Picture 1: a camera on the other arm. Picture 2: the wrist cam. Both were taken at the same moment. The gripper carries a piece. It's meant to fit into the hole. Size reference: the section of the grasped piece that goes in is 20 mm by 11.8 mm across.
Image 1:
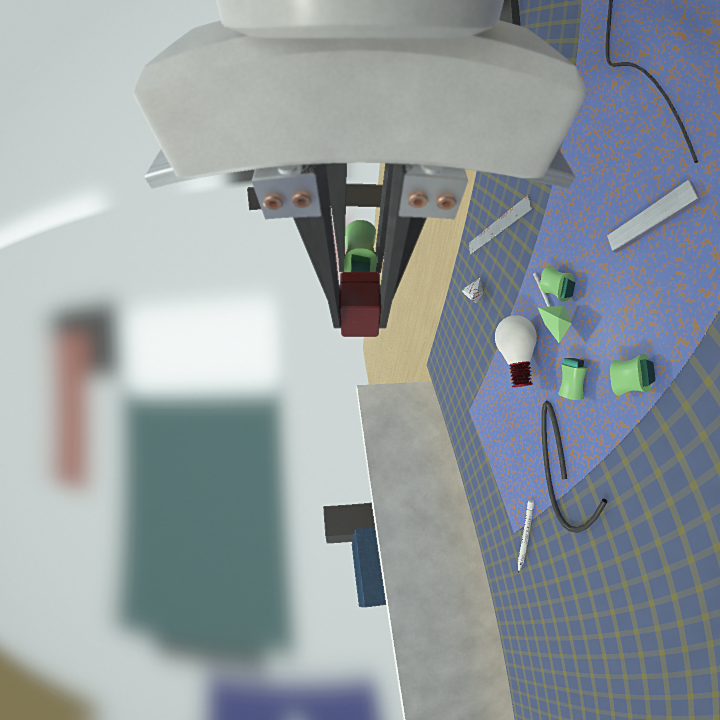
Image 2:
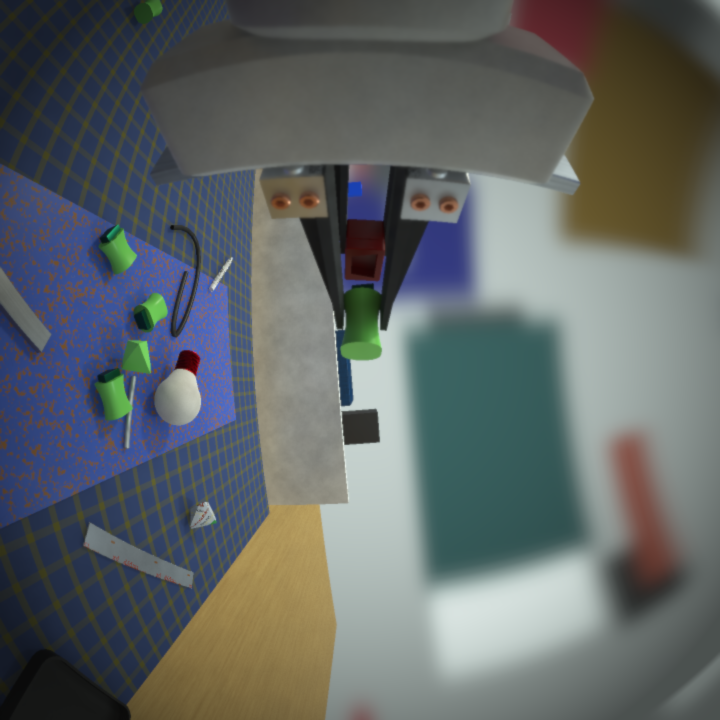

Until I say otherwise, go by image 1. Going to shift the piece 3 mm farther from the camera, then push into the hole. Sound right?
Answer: Not yet. That move goes the wrong way. Tilt the piece's tail end 3° closer to the camera, pivoting on its tip. Roll it 3° clockwise, as seen from its tail end. Shift the piece 3 mm closer to the camera. Then guide it straight in.
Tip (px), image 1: (360, 272)
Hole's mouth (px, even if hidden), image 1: (359, 288)
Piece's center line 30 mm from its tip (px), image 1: (360, 242)
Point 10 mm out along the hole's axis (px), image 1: (359, 276)
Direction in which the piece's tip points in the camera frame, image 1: [0.00, 0.87, -0.49]
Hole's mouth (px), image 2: (363, 266)
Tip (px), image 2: (362, 291)
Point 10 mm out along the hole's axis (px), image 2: (363, 280)
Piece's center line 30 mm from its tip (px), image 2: (361, 341)
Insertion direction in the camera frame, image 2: [0.02, -0.93, 0.36]
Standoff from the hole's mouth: 16 mm
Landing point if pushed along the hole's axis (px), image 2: (363, 269)
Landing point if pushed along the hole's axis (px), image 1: (360, 292)
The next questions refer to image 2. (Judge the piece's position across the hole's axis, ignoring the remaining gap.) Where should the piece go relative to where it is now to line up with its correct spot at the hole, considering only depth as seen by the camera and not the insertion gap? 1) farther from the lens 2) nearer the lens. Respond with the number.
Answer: 2
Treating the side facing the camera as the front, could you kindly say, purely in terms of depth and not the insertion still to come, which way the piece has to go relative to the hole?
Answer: Toward the front
